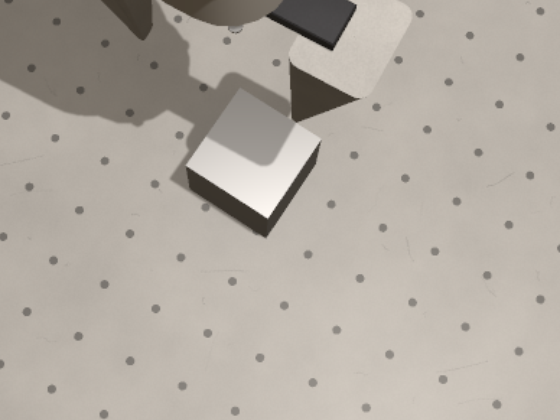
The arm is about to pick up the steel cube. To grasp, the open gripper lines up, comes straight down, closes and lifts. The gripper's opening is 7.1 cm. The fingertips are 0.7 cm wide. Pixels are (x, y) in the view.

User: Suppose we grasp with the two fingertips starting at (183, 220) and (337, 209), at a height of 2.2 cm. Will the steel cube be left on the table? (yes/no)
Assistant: yes
